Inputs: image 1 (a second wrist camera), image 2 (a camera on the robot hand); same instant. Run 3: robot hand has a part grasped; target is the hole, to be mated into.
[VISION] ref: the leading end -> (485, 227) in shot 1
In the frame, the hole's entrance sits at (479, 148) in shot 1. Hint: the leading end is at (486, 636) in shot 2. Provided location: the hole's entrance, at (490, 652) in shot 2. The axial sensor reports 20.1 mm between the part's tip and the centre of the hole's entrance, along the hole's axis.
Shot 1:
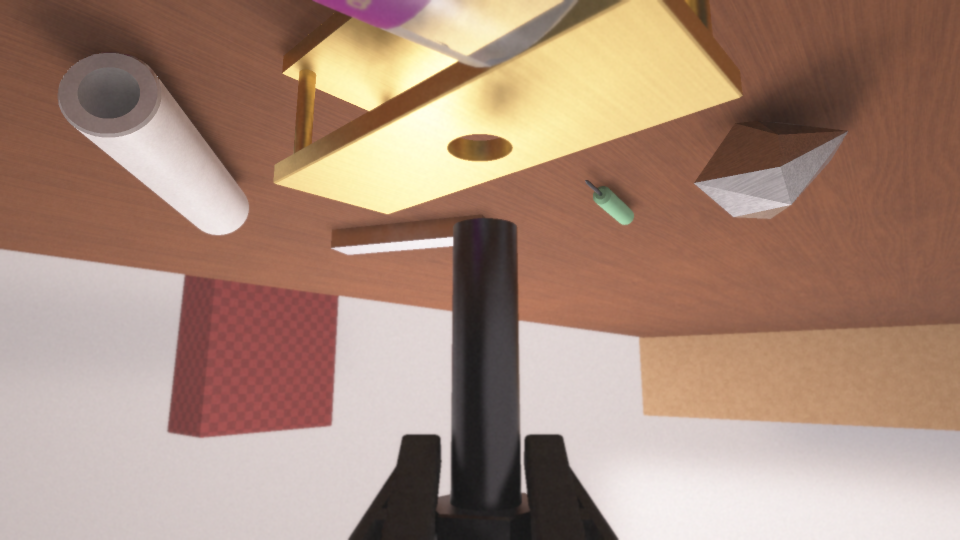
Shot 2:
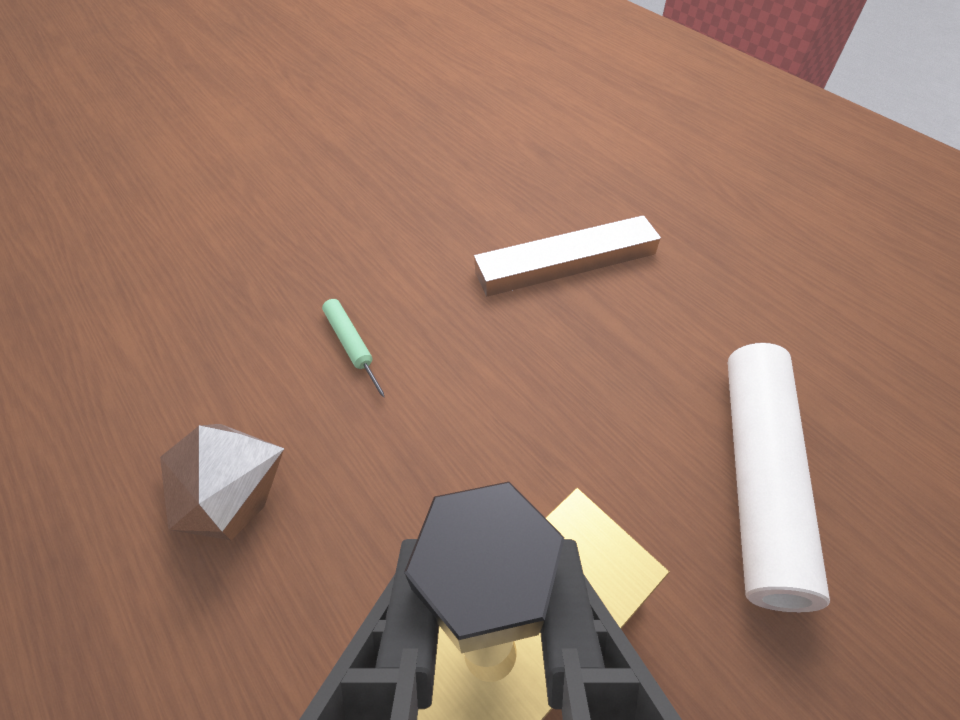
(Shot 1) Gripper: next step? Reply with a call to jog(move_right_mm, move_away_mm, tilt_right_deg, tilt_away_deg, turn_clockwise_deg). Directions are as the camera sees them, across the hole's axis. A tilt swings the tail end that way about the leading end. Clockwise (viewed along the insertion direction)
jog(-1.2, -0.8, 0, 1, 0)
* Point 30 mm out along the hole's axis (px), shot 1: (479, 267)
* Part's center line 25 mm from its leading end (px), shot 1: (485, 331)
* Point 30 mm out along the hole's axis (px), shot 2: (490, 631)
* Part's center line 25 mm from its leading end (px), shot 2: (486, 616)
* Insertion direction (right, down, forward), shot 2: [0.00, 0.59, 0.80]
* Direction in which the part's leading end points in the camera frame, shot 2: [0.00, 0.58, 0.81]
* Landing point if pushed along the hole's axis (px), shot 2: (486, 649)
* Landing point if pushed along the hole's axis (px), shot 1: (484, 149)

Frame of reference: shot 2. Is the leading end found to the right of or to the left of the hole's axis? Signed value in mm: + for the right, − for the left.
-1.3

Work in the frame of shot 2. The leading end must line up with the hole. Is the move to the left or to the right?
Right
